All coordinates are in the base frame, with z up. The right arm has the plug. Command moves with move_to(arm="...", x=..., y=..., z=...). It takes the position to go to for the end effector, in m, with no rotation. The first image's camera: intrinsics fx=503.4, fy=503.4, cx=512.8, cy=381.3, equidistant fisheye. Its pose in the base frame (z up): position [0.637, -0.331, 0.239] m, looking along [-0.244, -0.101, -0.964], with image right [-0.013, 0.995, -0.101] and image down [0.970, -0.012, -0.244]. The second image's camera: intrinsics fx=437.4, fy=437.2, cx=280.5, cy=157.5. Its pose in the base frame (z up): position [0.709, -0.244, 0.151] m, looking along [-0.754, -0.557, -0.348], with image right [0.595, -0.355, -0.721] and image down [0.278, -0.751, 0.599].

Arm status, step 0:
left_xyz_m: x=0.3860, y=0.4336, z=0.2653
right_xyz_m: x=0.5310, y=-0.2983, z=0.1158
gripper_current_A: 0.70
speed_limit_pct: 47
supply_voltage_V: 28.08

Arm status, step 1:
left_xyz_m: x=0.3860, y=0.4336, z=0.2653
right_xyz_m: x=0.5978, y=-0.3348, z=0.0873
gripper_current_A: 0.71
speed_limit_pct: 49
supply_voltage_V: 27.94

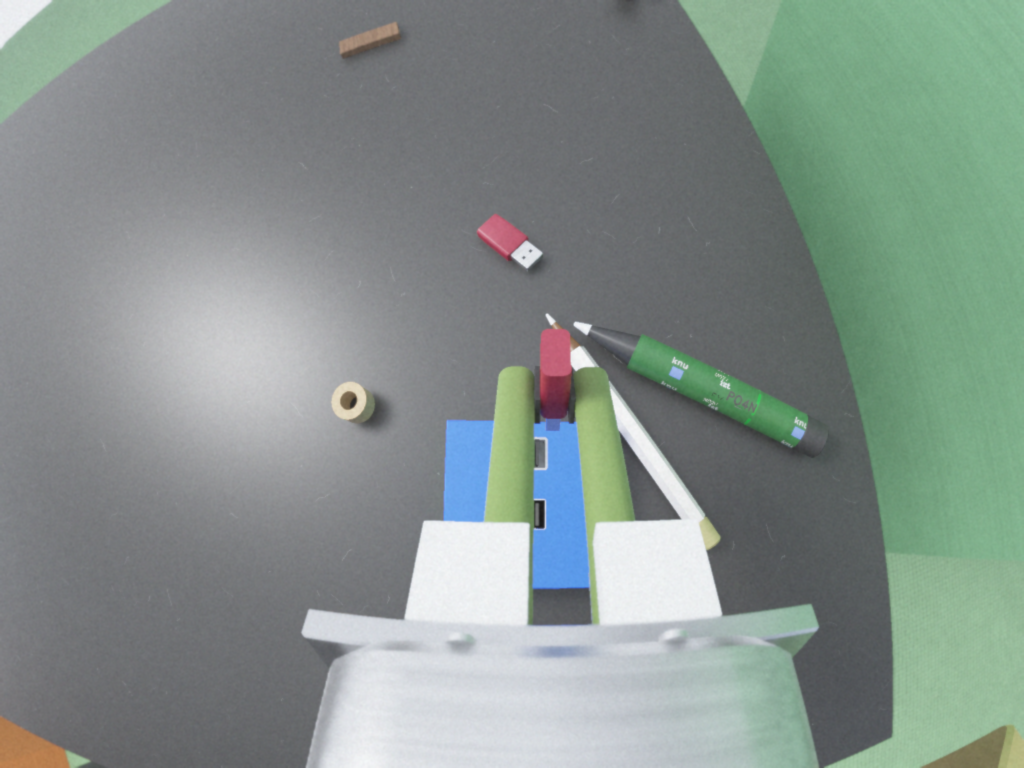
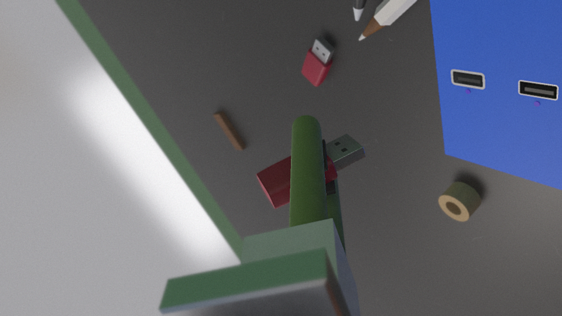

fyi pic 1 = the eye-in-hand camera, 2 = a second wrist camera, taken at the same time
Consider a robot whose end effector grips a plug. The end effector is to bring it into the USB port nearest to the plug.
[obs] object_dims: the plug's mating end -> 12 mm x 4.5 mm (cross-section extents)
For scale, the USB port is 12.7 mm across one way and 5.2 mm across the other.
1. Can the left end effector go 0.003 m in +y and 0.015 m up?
move_to(arm="left", x=0.3860, y=0.4366, z=0.2803)
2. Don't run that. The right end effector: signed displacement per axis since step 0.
x=0.0668, y=-0.0365, z=-0.0285
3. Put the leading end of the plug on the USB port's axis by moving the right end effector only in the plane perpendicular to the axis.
move_to(arm="right", x=0.6047, y=-0.3357, z=0.0874)
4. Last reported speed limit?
49%
